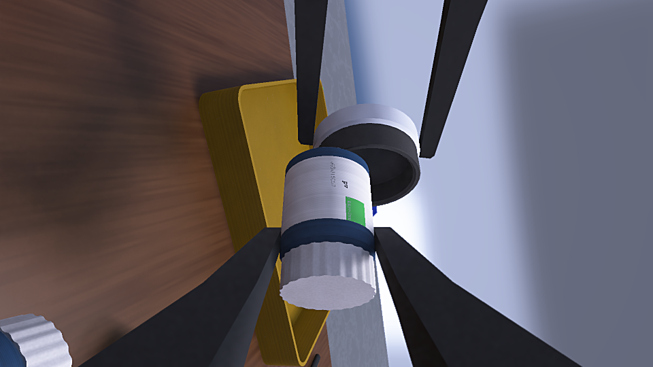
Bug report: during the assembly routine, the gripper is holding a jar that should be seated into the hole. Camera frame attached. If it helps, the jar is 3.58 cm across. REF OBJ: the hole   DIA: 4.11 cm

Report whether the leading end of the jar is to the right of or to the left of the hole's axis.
left
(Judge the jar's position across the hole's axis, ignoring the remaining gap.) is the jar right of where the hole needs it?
no
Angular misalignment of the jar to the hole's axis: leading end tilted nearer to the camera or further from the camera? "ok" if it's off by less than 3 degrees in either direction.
ok
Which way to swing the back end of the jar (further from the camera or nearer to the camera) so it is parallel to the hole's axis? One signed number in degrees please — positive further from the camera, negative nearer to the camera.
0
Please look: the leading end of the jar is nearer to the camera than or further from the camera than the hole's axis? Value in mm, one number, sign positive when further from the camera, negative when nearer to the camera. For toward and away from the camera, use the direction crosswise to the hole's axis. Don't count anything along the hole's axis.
-10
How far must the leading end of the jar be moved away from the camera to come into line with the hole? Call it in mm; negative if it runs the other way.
+10
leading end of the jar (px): (327, 170)
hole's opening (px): (367, 179)
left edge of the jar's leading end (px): (290, 172)
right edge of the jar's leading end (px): (363, 169)
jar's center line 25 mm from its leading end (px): (327, 220)
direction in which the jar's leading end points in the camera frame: [0.00, -0.81, 0.58]
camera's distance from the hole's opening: 18.5 cm
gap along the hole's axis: 2 mm
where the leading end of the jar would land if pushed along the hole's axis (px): (327, 166)
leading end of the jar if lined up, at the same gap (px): (367, 183)
